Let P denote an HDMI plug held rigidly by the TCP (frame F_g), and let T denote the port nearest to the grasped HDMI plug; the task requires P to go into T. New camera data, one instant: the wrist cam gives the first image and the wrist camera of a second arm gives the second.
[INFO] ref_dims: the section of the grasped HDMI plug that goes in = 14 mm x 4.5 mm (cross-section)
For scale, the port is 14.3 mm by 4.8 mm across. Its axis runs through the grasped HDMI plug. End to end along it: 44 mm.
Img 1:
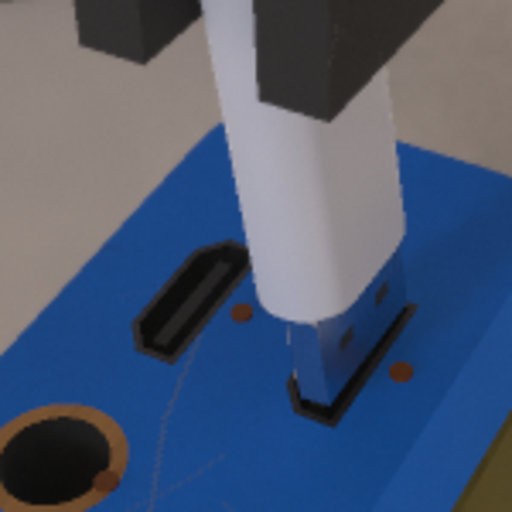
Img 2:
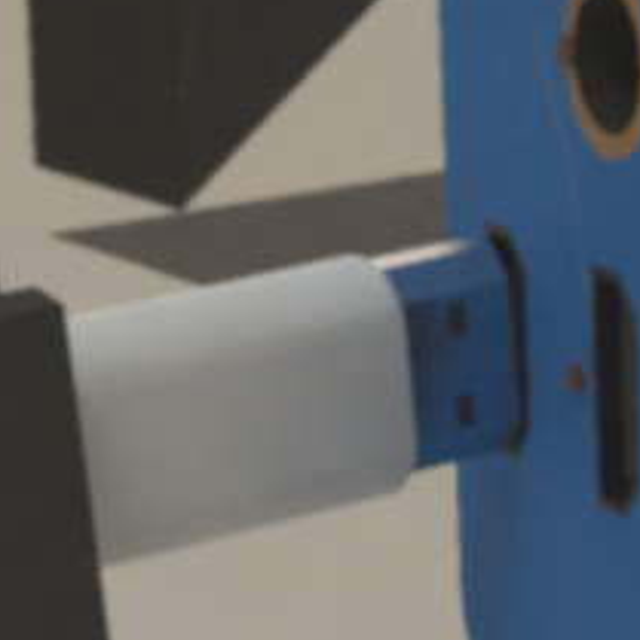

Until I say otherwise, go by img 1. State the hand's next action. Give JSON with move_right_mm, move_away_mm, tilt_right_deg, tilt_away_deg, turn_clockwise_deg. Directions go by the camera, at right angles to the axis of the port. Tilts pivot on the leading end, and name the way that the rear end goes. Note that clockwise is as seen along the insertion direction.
{"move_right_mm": 0.0, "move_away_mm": 0.0, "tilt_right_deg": 4, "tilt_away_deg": -6, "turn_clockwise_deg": 0}
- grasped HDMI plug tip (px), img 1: [346, 347]
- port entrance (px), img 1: [346, 353]
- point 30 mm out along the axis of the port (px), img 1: [331, 72]
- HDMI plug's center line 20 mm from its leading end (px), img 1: [316, 154]
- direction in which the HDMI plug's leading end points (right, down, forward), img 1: [0.12, 0.81, 0.58]
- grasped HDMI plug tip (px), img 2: [499, 345]
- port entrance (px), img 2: [508, 343]
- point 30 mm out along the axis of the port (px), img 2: [73, 404]
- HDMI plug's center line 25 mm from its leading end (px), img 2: [158, 427]
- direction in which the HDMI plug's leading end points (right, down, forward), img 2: [0.89, -0.21, 0.40]
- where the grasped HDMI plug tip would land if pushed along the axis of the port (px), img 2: [508, 343]
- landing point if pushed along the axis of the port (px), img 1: [347, 353]
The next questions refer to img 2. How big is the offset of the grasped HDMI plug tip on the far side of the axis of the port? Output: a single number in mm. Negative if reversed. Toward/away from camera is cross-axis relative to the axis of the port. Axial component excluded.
0
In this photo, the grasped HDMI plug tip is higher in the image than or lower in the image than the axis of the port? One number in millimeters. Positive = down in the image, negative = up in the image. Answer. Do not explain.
0
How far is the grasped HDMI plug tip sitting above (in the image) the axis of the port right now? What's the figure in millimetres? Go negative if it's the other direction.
0
